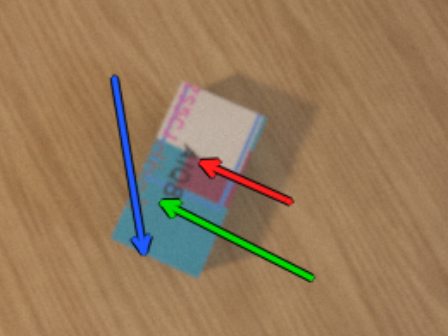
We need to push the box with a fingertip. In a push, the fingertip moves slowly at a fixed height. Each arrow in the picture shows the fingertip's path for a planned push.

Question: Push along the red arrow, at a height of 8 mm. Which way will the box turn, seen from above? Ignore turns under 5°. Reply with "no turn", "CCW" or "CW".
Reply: CCW
